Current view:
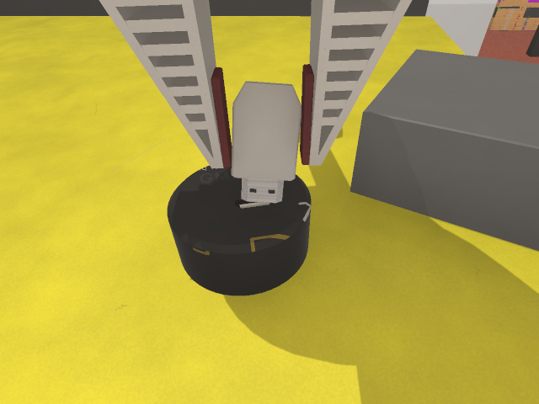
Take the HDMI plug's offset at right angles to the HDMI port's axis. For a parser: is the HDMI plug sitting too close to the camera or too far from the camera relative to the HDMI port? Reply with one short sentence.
It is too close to the camera.
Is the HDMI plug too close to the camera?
Yes.
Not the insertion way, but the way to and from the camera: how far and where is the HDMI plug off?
5.9 mm too close to the camera
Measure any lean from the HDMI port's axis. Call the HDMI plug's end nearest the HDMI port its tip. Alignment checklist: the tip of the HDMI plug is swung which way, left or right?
left
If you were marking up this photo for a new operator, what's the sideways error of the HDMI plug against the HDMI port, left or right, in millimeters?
Right, 2.5 mm
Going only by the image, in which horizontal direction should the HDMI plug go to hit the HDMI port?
Leftward
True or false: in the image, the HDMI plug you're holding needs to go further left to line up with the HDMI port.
True
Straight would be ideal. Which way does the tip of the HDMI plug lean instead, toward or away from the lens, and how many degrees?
Toward the lens, 16°
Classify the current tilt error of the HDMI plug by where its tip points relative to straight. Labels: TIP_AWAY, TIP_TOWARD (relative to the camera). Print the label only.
TIP_TOWARD
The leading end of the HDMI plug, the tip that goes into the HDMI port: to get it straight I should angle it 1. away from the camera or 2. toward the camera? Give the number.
1
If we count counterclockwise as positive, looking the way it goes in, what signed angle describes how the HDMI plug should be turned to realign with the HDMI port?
9°
